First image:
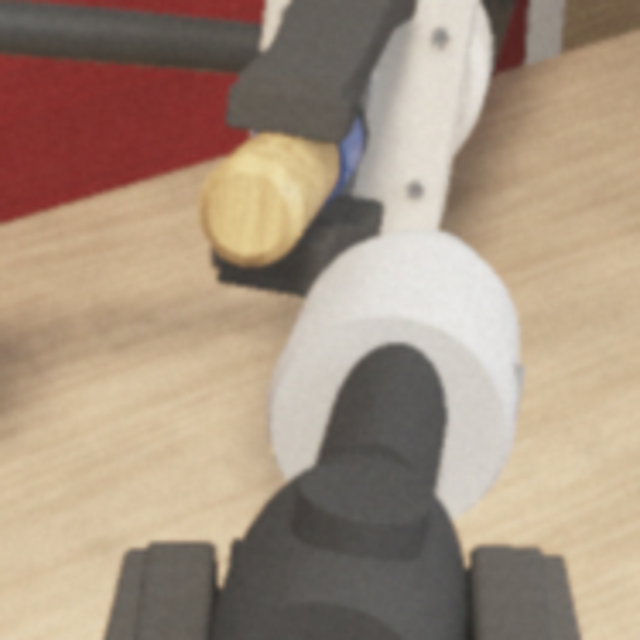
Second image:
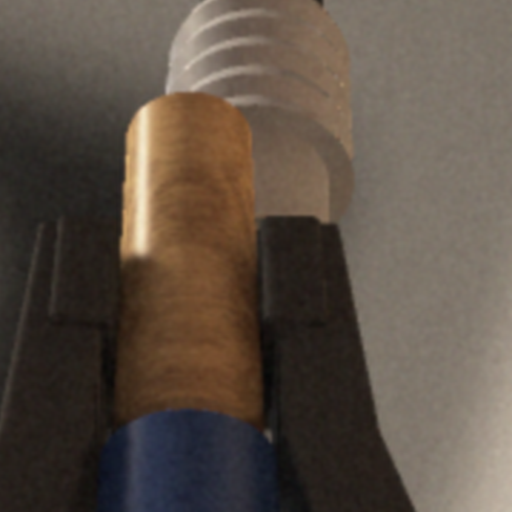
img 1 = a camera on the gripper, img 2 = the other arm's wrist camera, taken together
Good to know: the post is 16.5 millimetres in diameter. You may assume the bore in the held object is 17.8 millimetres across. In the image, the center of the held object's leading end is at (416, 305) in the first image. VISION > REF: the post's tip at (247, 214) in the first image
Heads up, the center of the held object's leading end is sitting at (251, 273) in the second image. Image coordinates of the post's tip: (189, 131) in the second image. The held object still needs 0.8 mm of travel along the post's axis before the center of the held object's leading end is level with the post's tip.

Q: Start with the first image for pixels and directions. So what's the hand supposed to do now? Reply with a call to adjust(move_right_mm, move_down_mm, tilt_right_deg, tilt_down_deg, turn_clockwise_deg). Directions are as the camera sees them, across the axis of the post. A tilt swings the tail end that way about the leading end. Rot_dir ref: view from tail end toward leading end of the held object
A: adjust(-26.5, -12.7, 0, -3, 0)
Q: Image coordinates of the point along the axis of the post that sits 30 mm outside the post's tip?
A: (211, 253)
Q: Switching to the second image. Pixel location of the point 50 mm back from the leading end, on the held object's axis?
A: (259, 69)
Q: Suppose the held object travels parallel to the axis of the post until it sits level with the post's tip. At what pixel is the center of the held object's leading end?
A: (251, 277)
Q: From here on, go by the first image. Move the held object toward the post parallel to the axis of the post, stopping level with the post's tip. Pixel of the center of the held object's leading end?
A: (417, 303)
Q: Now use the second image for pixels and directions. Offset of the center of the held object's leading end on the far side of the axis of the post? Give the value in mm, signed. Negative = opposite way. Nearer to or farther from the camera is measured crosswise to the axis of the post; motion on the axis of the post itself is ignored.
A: 28
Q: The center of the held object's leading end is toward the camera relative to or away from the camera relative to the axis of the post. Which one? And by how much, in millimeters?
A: away, 28 mm
